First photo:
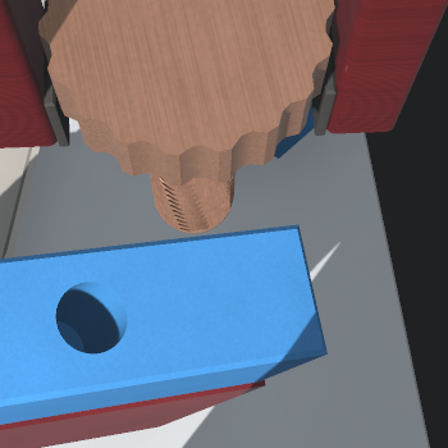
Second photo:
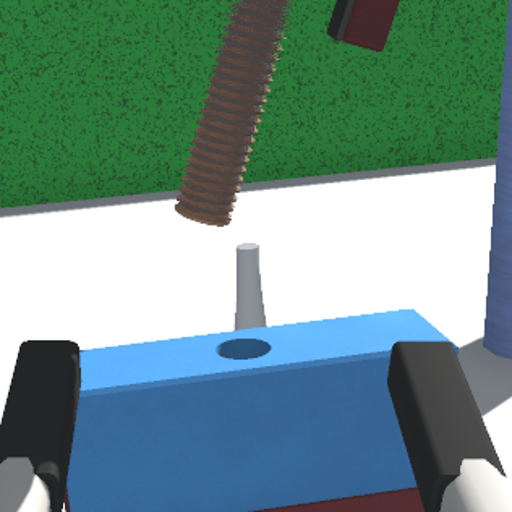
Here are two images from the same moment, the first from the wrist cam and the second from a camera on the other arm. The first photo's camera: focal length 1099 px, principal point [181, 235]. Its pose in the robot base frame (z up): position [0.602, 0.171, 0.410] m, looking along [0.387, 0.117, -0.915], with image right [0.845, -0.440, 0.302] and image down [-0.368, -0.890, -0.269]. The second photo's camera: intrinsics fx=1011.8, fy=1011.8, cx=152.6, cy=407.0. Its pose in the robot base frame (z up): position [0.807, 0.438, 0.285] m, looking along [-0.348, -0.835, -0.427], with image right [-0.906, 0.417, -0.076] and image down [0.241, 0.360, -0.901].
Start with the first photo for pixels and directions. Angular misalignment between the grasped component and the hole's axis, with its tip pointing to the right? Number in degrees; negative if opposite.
19
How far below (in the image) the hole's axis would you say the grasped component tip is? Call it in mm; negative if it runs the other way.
-15.8
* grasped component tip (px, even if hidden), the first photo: [194, 196]
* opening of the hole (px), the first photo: [91, 317]
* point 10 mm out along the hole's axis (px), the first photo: [102, 308]
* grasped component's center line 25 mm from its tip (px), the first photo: [192, 152]
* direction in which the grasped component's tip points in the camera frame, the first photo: [0.02, 0.27, 0.96]
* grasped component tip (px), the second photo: [201, 216]
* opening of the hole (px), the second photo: [243, 348]
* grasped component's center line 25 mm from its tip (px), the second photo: [228, 122]
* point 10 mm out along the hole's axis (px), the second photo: [241, 316]
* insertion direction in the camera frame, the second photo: [0.08, 0.90, 0.43]
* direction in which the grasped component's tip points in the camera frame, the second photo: [-0.25, 0.87, 0.42]
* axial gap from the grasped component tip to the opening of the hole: 44.6 mm
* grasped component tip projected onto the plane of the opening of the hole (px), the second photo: [210, 371]
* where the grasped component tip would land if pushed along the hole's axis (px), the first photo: [134, 254]
